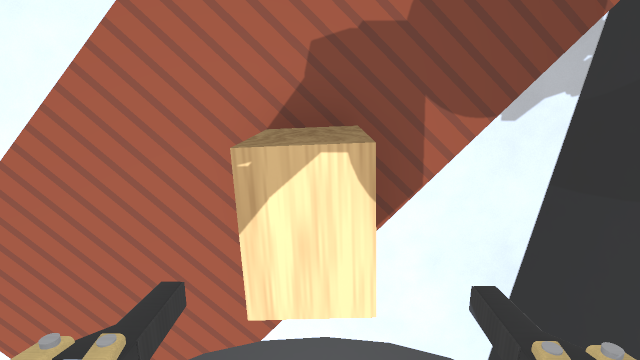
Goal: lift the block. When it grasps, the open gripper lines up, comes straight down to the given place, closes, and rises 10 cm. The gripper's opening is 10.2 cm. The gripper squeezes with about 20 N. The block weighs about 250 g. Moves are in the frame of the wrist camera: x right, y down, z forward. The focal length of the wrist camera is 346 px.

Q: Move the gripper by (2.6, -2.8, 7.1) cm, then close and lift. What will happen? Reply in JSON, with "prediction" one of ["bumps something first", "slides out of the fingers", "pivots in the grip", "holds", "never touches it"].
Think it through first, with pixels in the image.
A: Open fingertips: (280, 204) and (461, 205)
Their height above the table: 4.1 cm
Way in: a finger hits the block at (265, 244).
Answer: {"prediction": "bumps something first"}
